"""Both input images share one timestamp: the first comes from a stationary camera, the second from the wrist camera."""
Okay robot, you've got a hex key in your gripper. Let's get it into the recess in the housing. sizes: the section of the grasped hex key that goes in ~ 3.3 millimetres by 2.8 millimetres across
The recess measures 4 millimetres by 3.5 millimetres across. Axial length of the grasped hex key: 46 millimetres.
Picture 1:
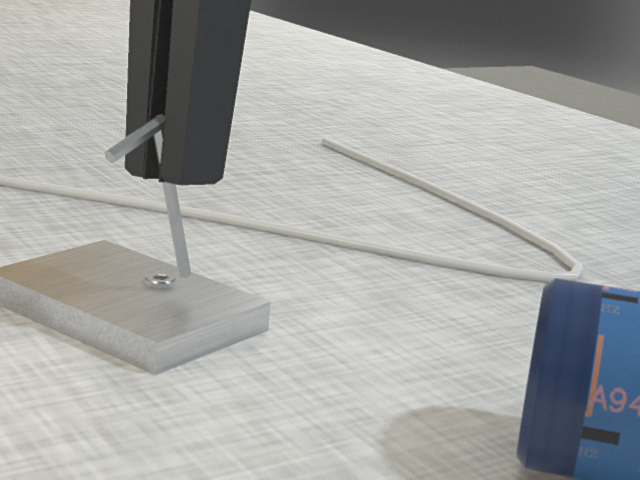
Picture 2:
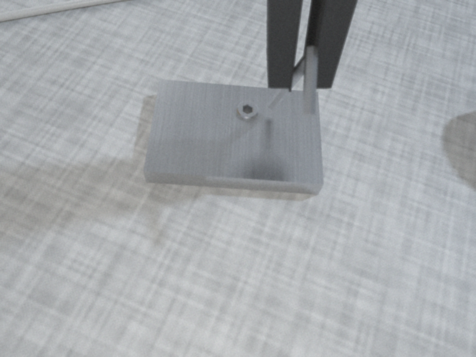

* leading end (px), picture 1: (185, 274)
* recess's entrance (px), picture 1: (160, 276)
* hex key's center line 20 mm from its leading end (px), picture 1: (173, 210)
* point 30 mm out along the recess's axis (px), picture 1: (166, 162)
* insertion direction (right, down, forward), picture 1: [-0.09, 0.95, 0.31]
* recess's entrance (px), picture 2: (247, 109)
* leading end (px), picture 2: (272, 105)
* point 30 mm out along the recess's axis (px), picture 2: (256, 46)
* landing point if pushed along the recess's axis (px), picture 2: (270, 111)
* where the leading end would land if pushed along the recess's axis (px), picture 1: (184, 286)
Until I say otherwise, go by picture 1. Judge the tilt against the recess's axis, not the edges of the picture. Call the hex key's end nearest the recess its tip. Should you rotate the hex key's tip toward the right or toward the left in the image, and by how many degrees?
Toward the left, 10°
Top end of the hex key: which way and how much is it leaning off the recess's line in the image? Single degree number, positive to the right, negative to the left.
-10°
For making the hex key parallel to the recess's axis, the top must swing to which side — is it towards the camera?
no
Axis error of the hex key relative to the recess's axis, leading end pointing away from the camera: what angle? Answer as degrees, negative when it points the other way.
20
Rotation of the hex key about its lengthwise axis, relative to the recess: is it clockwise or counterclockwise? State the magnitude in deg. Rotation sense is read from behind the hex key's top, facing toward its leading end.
Hard to tell from this view: probably between 23° clockwise and 5° counterclockwise. A closer look or another angle would help.
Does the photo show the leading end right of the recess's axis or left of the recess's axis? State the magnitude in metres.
0.0061 m right
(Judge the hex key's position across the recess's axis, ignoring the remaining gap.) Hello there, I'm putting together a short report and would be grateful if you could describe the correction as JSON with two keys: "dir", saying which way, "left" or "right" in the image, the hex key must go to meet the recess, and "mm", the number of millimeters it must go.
{"dir": "left", "mm": 6.1}
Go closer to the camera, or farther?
Farther.
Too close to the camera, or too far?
Too close.
